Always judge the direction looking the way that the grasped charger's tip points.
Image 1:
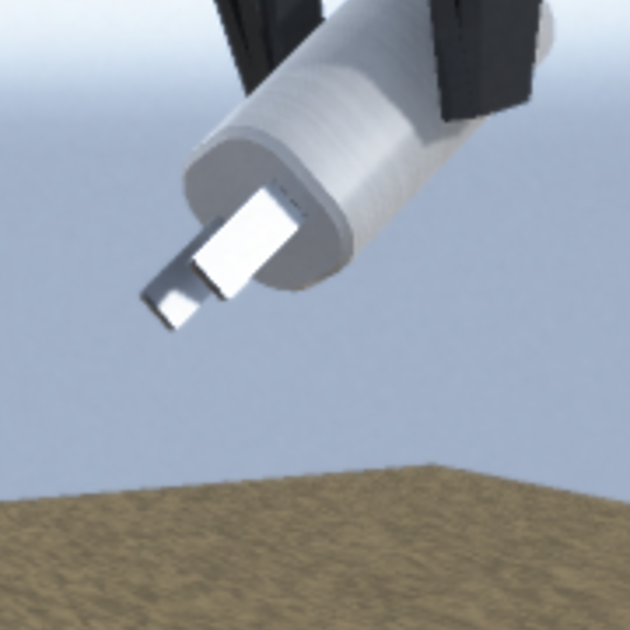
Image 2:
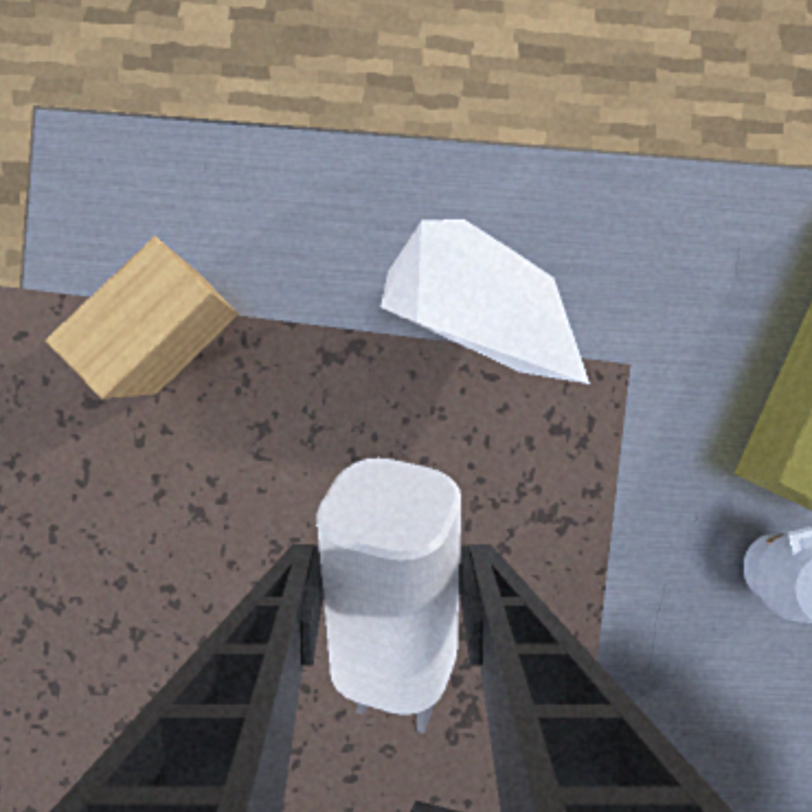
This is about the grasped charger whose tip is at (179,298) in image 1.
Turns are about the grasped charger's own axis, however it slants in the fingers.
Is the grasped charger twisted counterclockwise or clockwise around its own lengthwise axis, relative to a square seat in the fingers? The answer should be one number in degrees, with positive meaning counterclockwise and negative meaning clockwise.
-20
